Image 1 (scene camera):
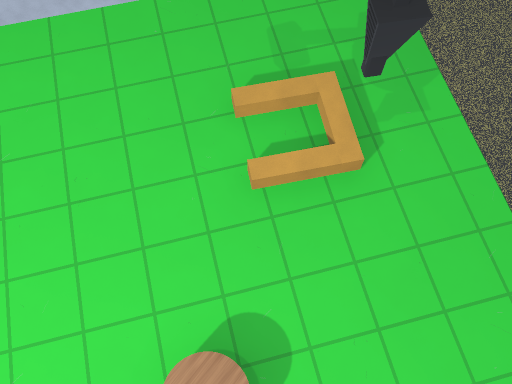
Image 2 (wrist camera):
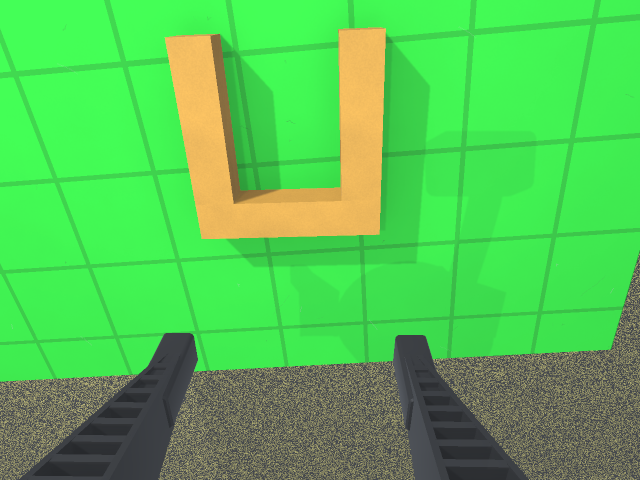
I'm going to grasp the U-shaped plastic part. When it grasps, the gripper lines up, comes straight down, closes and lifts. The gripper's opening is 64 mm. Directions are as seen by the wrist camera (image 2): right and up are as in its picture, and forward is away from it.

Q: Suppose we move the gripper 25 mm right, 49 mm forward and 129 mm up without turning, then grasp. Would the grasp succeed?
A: Yes.
